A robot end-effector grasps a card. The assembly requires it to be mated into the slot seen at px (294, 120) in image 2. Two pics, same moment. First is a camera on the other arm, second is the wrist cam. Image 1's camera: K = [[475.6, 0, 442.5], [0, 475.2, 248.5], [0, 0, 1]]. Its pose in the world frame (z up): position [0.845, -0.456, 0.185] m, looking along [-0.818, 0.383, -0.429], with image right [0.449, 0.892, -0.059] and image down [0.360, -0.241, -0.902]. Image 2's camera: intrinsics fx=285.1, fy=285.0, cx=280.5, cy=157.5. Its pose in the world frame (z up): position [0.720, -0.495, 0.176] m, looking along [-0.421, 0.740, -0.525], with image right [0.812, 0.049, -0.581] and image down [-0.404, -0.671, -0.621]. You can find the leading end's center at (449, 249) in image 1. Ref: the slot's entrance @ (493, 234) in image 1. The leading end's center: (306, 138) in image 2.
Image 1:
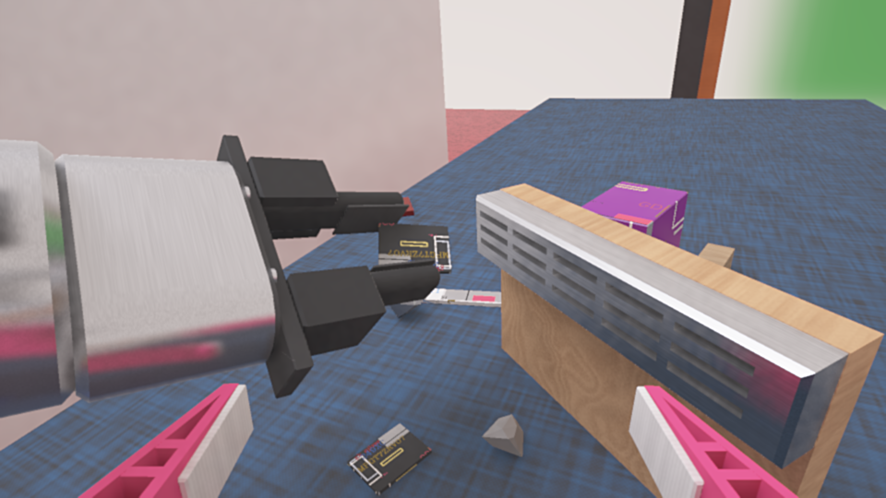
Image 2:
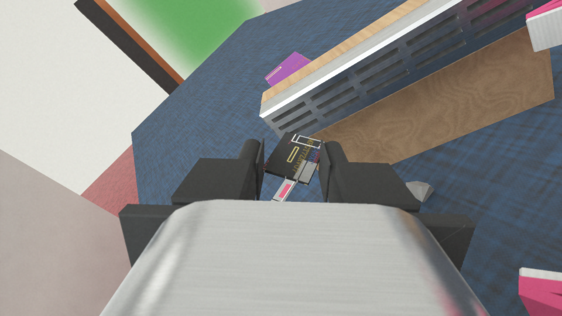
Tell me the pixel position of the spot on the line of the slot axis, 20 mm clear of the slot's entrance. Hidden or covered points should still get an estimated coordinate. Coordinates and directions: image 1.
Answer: (458, 244)
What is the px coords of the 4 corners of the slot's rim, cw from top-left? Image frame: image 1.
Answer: (480, 223), (507, 240), (507, 246), (480, 229)
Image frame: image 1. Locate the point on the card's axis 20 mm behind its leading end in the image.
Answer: (405, 247)
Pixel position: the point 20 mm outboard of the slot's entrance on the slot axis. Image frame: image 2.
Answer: (294, 139)
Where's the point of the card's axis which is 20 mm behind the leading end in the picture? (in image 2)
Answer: (293, 161)
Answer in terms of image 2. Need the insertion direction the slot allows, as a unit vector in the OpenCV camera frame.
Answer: [0.05, -0.67, 0.74]
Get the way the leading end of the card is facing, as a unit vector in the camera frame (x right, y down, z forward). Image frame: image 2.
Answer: [0.38, -0.63, 0.67]
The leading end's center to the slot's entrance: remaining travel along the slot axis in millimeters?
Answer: 30 mm
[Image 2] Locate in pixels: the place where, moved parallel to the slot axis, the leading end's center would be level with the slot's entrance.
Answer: (305, 108)
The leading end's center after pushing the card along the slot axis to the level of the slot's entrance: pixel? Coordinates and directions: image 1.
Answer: (504, 234)
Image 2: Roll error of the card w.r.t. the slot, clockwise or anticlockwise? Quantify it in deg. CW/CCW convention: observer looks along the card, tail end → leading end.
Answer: 36.0° clockwise
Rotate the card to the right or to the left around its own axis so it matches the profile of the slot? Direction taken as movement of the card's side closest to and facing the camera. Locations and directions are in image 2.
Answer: left
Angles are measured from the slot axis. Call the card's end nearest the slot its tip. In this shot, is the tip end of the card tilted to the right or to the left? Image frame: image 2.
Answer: It's tilted to the right.
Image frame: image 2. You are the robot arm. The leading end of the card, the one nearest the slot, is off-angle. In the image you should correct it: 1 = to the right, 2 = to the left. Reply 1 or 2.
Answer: 2
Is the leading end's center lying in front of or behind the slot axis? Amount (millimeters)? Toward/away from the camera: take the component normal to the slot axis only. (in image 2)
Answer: 9 mm in front
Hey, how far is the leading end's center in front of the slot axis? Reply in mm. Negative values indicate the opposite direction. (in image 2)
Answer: 9
